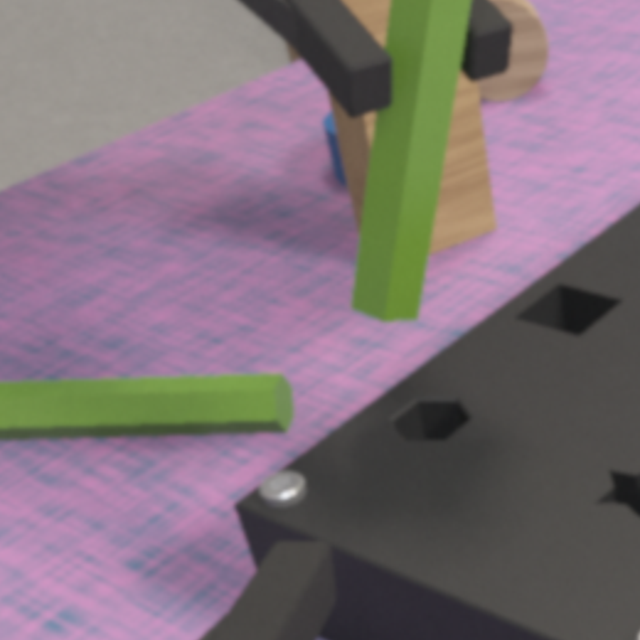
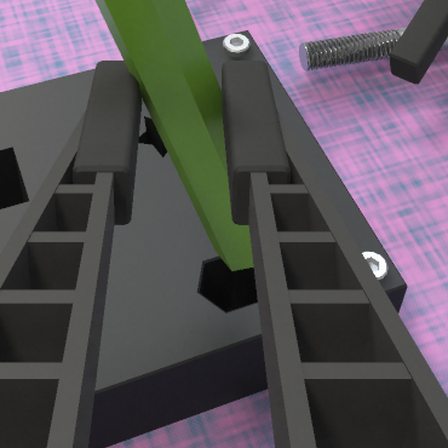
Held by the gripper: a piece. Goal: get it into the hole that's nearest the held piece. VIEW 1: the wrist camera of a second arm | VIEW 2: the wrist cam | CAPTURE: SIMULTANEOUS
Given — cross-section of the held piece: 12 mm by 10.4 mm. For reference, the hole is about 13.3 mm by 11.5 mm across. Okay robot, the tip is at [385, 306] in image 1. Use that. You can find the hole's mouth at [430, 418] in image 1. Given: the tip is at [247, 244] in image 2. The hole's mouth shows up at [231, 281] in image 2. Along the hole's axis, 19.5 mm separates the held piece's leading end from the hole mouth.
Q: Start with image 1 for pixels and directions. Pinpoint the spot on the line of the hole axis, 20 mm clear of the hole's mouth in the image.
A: [409, 310]
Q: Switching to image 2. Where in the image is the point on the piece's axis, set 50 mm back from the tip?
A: [153, 31]
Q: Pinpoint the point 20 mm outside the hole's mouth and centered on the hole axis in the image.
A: [235, 220]
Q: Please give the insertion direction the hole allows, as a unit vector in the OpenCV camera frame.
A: [0.00, 0.71, 0.70]
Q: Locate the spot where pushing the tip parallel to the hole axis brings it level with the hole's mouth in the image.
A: [241, 302]
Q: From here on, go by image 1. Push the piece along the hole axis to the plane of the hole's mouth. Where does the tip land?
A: [407, 411]
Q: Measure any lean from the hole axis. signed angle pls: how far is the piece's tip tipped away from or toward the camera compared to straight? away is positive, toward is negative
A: -3°
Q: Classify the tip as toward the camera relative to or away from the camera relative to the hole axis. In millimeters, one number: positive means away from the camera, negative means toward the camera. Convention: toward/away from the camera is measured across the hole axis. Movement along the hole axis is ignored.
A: 3.5
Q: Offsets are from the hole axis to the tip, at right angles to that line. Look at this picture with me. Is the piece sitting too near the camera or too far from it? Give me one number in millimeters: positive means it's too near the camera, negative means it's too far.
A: -3.5 mm
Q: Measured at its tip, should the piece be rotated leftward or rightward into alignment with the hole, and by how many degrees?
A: Rightward, 19°
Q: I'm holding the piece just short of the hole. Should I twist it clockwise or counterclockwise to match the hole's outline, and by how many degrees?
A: Counterclockwise, 20 degrees.
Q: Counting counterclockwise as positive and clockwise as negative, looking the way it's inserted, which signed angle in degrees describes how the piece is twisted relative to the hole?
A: -20°
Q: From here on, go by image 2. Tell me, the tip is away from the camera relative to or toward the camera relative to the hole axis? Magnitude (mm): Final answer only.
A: toward, 4.3 mm
